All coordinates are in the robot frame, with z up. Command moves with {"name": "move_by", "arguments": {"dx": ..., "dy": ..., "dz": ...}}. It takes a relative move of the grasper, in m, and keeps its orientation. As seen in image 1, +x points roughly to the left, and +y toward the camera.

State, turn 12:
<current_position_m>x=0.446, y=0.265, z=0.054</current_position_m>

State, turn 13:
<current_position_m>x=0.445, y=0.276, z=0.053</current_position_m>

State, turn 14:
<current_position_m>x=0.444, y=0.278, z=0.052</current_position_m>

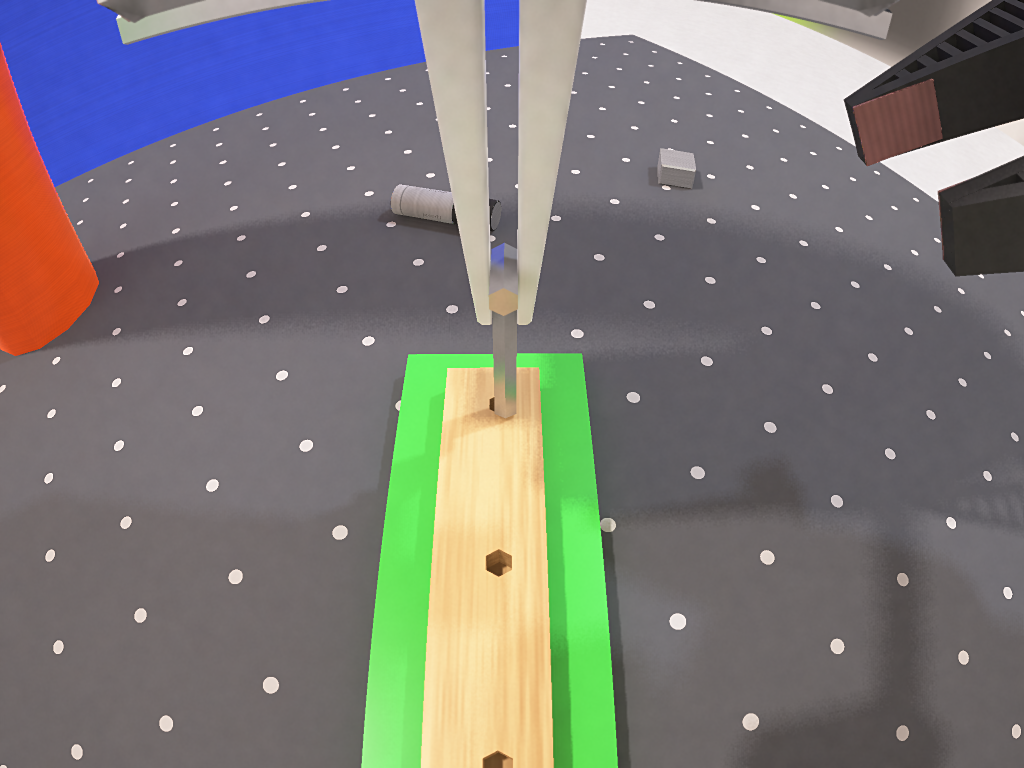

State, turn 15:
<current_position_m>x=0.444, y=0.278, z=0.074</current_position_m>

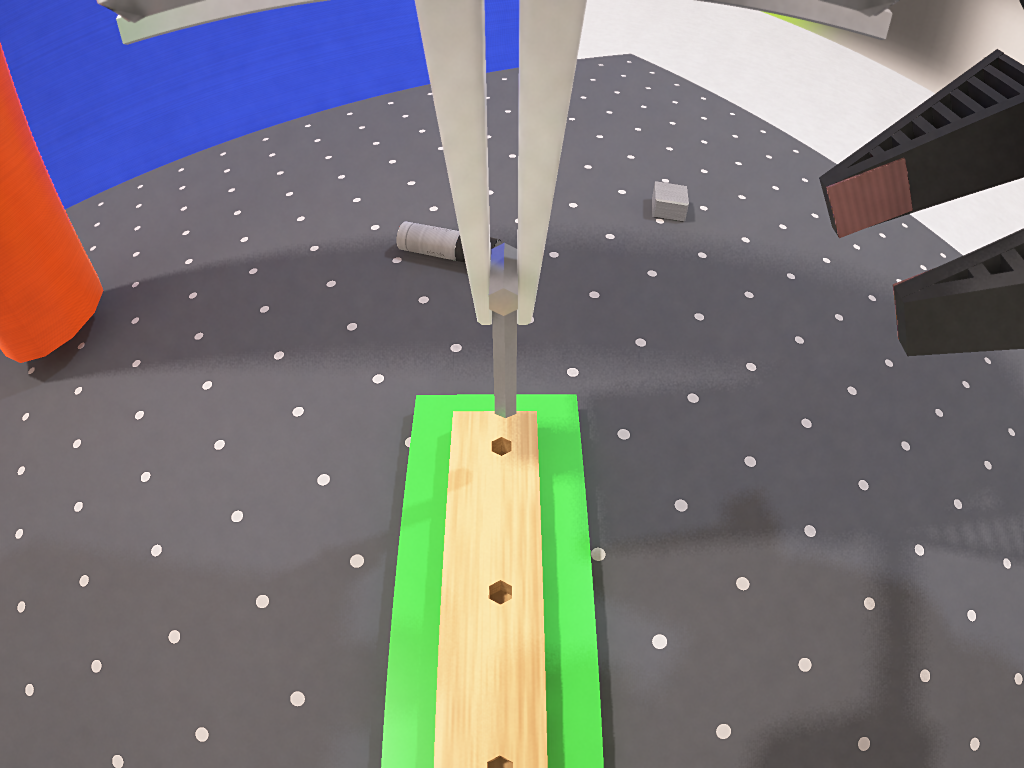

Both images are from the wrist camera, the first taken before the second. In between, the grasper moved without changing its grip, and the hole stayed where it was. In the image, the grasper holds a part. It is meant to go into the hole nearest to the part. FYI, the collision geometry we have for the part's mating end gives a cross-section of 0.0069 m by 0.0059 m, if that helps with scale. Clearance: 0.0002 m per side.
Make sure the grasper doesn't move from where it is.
{"name": "move_by", "arguments": {"dx": 0.000, "dy": 0.000, "dz": 0.000}}
